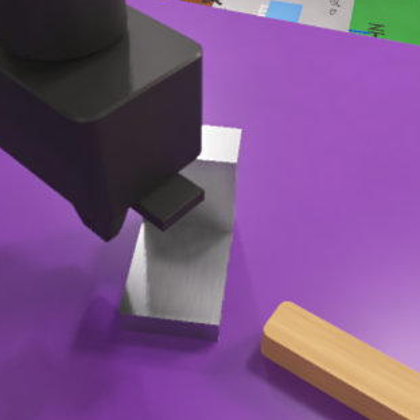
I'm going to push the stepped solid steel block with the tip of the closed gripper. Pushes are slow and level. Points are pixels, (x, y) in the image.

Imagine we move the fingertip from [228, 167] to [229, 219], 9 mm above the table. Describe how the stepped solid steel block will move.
It slides, and turns clockwise by about 25° (seen from above).
